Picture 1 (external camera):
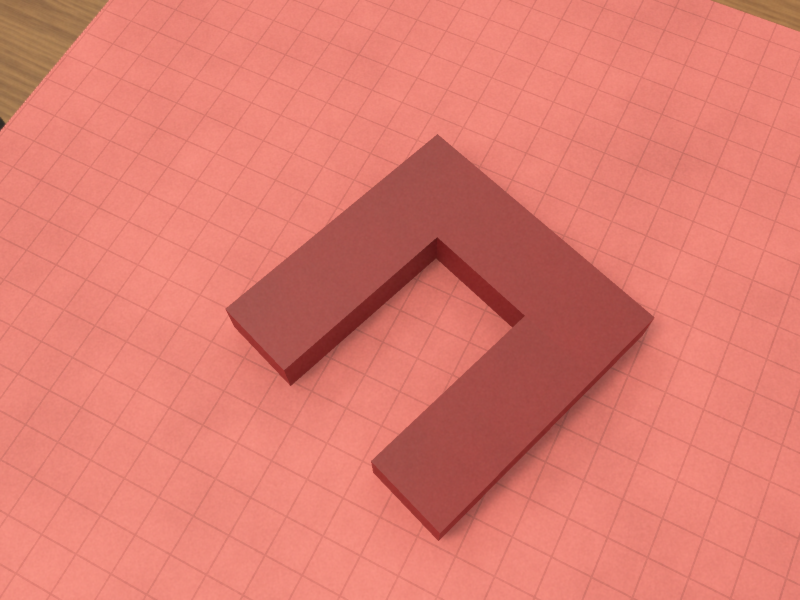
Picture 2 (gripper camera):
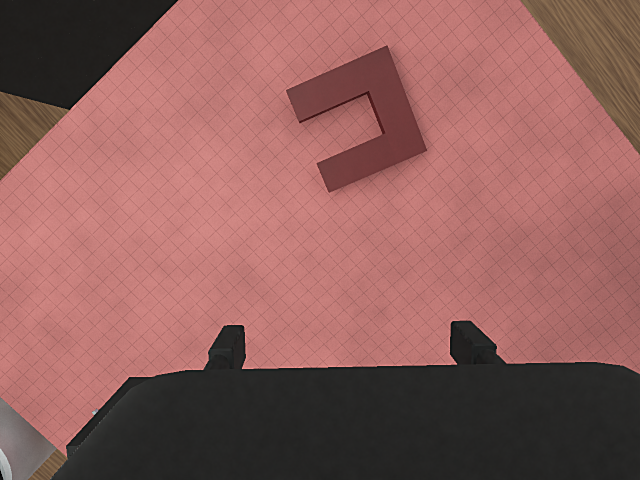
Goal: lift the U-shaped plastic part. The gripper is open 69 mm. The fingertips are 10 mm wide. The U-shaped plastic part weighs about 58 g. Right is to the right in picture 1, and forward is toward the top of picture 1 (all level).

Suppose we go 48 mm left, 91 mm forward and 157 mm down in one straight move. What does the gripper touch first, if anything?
Nothing
